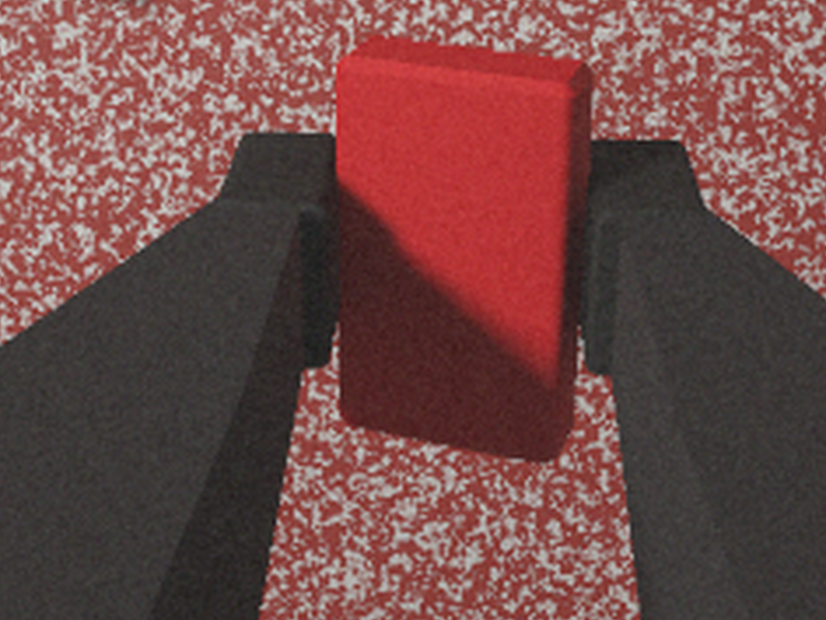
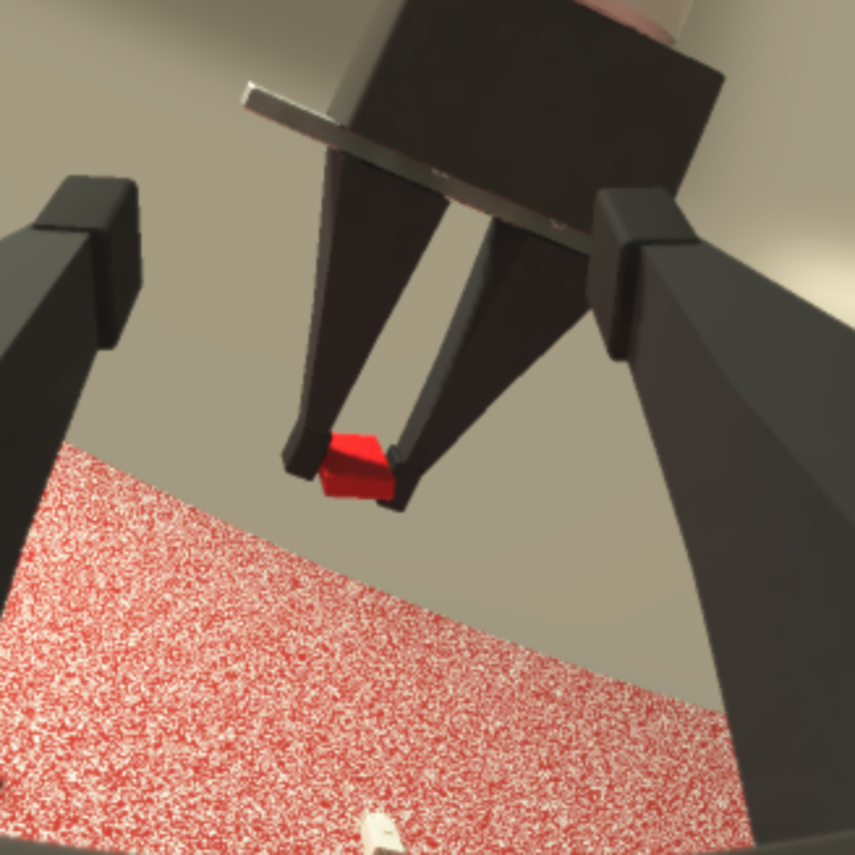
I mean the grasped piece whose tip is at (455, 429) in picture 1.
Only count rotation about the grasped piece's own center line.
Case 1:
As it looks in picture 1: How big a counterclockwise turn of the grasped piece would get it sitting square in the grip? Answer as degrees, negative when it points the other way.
17.7
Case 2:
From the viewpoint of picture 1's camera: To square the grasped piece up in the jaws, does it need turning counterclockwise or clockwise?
counterclockwise
